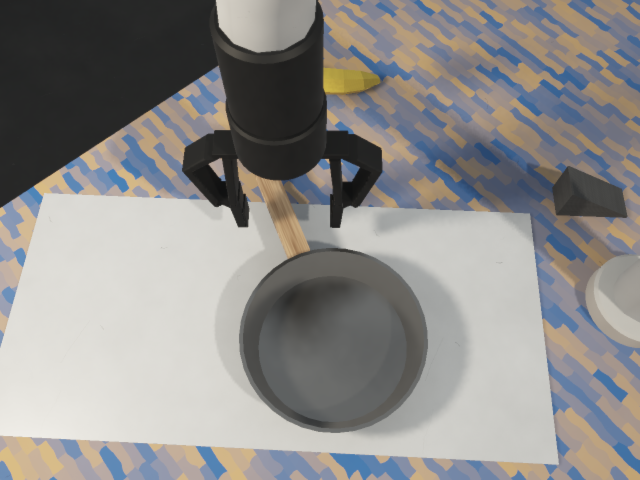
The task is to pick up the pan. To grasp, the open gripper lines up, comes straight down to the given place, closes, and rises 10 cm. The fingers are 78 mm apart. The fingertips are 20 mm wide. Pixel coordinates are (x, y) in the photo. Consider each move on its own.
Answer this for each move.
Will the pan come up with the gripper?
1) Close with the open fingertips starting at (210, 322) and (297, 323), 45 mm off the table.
No.
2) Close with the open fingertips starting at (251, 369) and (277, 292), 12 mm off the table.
No.
